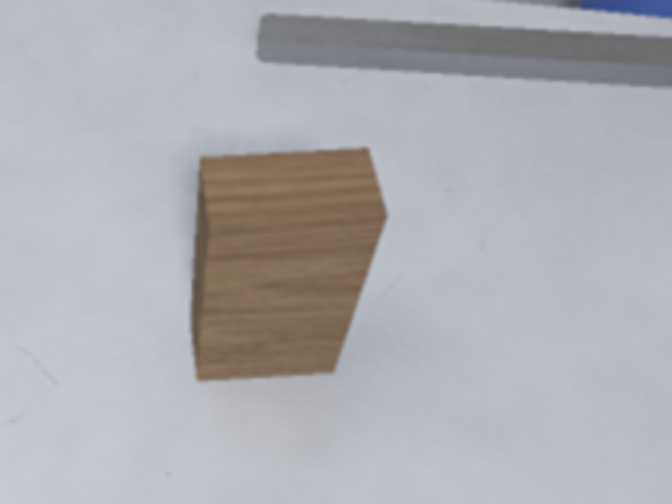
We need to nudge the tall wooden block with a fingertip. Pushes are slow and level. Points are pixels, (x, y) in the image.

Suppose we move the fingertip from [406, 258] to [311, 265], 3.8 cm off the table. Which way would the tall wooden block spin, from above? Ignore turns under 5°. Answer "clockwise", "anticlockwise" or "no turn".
anticlockwise
